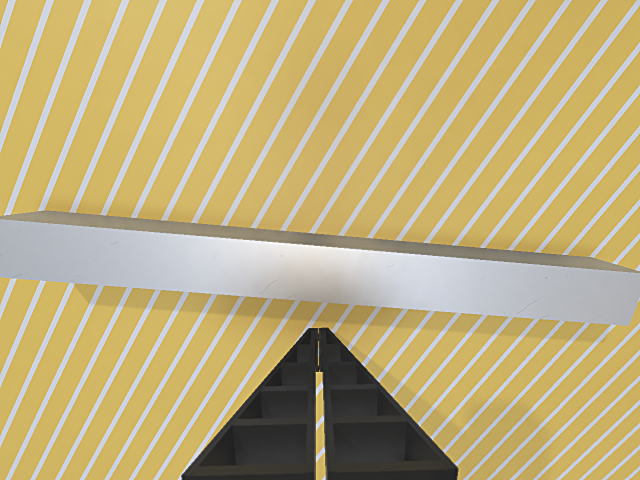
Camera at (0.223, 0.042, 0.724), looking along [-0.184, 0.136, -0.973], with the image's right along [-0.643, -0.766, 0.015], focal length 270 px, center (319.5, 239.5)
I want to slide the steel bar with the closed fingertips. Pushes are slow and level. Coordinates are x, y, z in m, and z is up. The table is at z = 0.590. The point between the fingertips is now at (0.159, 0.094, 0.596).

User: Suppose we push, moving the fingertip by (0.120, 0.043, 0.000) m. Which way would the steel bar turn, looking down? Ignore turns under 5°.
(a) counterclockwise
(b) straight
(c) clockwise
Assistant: c
